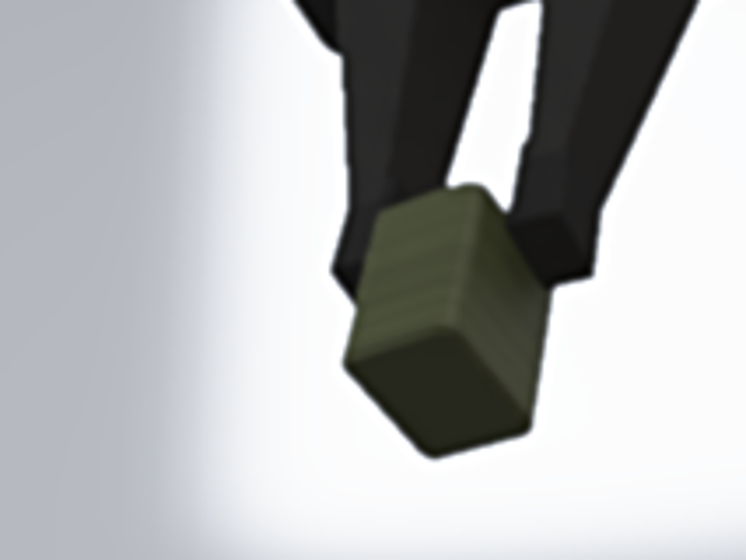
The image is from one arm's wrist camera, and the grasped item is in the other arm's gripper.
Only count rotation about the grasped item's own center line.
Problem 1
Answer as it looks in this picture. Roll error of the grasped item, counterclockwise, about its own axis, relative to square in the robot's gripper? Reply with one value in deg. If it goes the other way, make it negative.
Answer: 6
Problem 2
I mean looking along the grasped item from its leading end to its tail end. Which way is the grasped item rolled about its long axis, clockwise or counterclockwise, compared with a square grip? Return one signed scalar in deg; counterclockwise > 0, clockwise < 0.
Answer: 6
